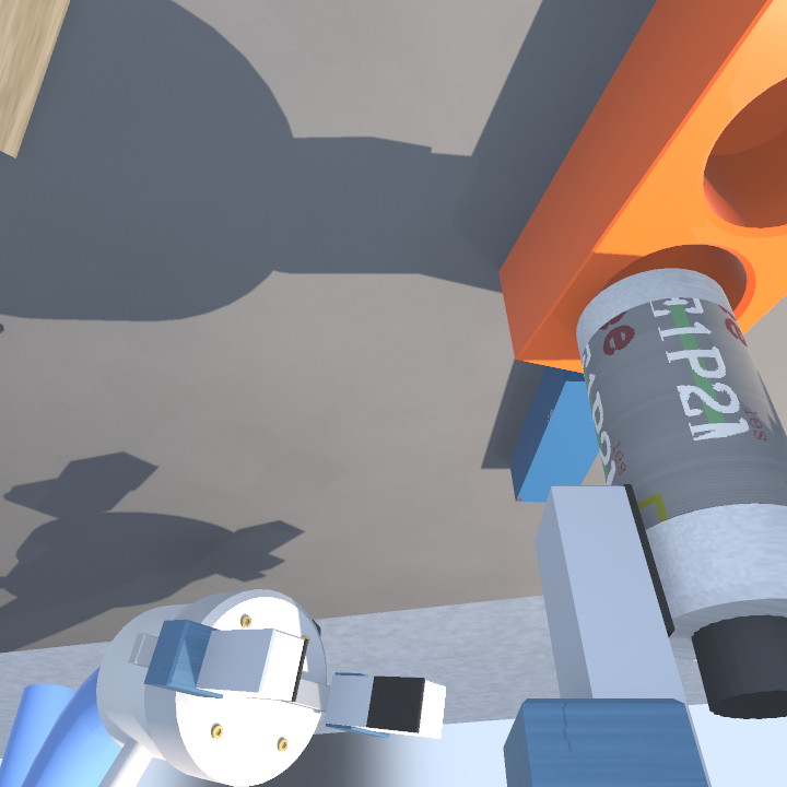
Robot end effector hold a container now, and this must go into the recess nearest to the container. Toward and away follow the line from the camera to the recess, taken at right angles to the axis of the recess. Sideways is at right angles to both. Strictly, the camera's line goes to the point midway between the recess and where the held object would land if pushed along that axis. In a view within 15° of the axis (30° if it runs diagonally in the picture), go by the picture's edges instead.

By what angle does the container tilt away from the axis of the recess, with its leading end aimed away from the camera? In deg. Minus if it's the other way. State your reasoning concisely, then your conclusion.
If it were straight, the container would be seen about 50° from end-on
It's seen about 47° from end-on
Its back end leans 50 - 47 = 3° nearer to the camera, so its leading end points further from the camera
Answer: 3
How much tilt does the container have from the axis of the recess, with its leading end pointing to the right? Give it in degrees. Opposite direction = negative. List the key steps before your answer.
Leading end at (648, 318)
50 mm back along its center line: (700, 486)
If it were straight, that would be at (711, 488)
The difference has a component of 9.8 px to the left
At about 5.15 px/mm, that's 9.8 / 5.15 = 1.9 mm
Its back end leans asin(1.9 / 50) = 2° that way, so its leading end points to the right
Answer: 2
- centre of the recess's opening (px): (669, 307)
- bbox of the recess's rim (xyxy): [594, 248, 748, 355]
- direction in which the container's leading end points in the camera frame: [0.03, -0.77, 0.63]
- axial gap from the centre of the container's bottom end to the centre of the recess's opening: 2.1 mm
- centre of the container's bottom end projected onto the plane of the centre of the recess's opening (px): (646, 313)
